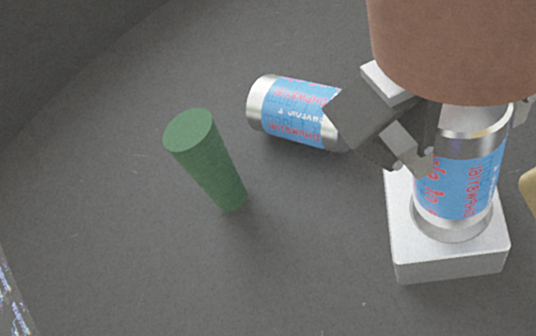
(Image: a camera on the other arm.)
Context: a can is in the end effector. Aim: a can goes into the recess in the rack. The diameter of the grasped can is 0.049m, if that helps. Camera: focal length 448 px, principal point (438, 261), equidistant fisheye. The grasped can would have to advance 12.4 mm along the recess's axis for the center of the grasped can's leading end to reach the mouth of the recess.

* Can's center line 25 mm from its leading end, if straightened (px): (454, 172)
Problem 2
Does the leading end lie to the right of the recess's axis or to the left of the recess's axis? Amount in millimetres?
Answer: 0.4 mm right
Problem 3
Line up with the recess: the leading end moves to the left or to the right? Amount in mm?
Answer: 0.4 mm left
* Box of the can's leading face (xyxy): [416, 166, 488, 227]
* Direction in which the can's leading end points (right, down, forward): [-0.02, 0.41, 0.91]
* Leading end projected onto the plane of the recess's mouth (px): (451, 206)
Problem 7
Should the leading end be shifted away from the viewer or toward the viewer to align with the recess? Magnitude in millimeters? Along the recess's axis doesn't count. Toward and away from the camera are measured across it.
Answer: 0.2 mm away
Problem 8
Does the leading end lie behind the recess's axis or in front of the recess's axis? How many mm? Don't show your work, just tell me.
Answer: 0.2 mm in front
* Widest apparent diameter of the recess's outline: 78 px
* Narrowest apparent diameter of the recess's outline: 66 px
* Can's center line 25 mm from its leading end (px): (454, 172)
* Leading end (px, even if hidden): (452, 195)
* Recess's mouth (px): (451, 205)
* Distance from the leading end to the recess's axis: 0.4 mm
